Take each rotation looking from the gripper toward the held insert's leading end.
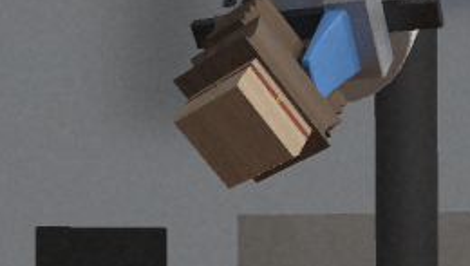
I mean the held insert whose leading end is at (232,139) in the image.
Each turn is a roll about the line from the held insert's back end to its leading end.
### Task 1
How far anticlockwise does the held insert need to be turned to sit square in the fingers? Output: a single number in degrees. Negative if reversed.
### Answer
24

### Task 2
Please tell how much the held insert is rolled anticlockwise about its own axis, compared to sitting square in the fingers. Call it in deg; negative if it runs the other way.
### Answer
-24
